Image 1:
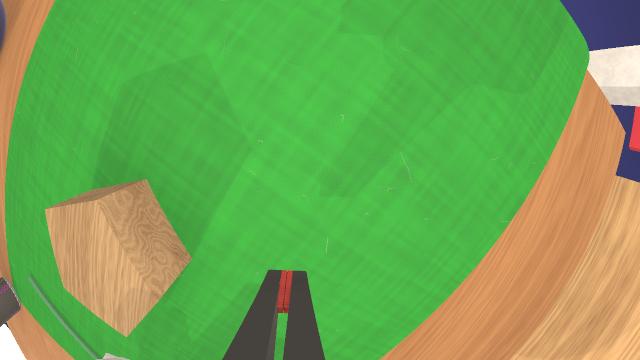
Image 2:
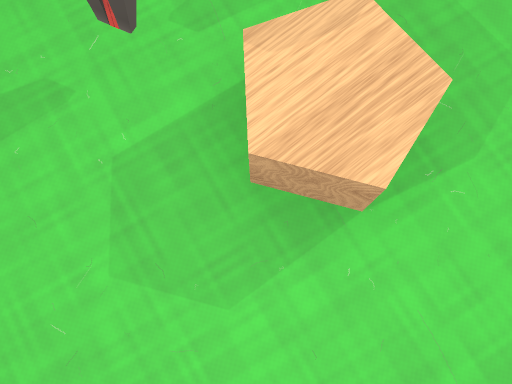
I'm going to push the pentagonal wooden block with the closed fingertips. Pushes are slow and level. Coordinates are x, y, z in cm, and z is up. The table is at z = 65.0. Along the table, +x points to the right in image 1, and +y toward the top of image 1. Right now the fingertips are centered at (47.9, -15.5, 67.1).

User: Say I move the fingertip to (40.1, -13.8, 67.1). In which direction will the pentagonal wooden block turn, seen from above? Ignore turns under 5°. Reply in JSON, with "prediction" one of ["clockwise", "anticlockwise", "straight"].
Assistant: {"prediction": "anticlockwise"}

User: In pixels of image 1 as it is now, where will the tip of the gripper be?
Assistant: (130, 229)

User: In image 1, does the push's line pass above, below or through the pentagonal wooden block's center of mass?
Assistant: Above it

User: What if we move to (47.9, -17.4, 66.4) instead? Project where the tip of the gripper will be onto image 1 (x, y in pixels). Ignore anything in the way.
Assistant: (291, 297)

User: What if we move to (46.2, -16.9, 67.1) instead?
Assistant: (253, 295)

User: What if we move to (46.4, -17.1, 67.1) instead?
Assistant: (258, 300)

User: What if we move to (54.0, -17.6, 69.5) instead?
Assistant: (431, 335)
